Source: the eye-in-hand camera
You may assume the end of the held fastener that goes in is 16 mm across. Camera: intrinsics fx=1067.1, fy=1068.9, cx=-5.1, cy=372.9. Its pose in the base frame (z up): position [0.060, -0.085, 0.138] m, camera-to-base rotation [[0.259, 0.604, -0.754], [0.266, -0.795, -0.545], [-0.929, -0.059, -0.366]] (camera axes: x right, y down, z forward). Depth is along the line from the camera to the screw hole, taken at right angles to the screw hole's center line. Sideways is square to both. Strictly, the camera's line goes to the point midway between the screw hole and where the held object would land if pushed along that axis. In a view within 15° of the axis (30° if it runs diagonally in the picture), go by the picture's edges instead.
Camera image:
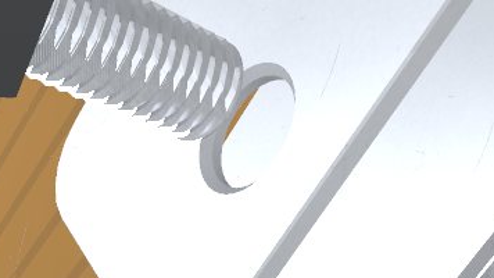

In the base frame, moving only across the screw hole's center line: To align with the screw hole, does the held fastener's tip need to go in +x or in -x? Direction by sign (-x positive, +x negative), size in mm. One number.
-3.3
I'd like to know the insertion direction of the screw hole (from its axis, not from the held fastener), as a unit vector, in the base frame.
[0.00, -0.21, -0.98]
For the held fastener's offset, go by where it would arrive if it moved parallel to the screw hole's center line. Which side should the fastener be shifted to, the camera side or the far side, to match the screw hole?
The camera side, 2.9 mm.
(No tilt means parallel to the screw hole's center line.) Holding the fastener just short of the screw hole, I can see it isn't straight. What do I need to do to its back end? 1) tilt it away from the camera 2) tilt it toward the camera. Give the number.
1
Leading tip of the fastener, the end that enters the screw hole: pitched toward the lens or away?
Away
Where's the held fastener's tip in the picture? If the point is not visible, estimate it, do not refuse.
[204, 92]
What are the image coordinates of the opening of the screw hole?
[244, 128]
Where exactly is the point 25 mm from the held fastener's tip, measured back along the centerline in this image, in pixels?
[77, 31]
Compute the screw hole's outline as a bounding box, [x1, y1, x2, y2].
[205, 71, 287, 184]
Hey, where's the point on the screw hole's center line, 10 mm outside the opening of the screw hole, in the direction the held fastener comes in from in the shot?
[193, 105]
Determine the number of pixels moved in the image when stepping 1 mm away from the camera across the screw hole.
4.0
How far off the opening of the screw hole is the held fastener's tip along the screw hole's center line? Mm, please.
7.3 mm
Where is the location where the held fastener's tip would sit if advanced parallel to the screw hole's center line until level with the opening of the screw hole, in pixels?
[241, 109]
